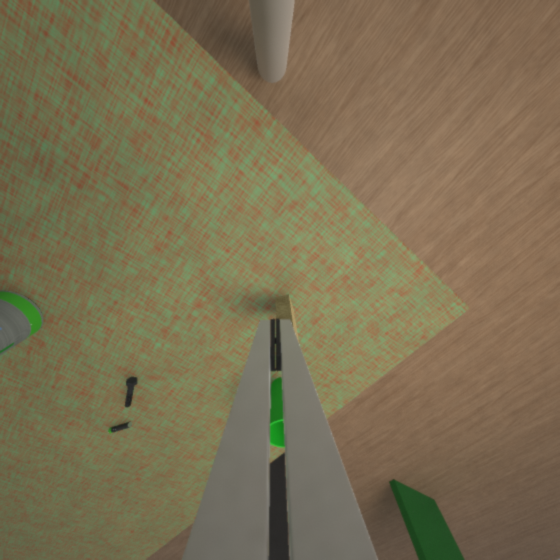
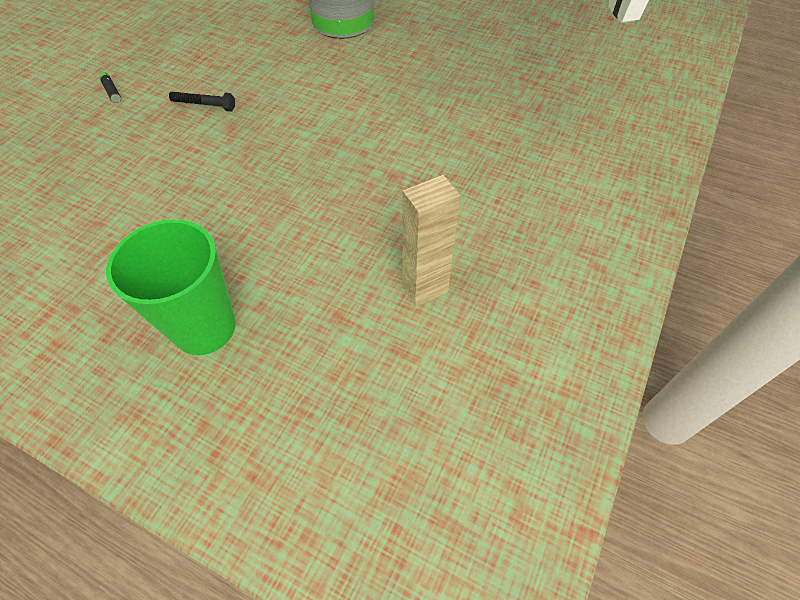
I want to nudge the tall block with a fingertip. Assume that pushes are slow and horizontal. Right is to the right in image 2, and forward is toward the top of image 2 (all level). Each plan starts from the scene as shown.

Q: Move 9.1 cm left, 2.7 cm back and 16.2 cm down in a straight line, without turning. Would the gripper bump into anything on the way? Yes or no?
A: Yes

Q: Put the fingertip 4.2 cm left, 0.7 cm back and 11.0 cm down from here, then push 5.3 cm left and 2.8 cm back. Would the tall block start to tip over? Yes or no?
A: Yes
